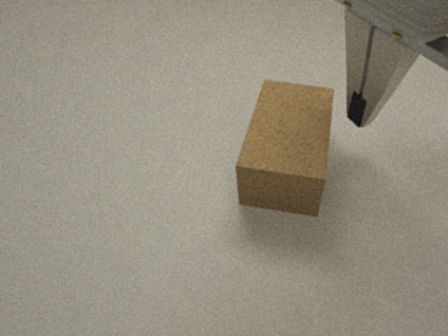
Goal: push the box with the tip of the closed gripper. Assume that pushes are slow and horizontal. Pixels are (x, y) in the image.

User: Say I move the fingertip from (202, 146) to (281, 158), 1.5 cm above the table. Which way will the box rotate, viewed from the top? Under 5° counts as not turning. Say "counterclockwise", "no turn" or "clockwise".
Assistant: counterclockwise
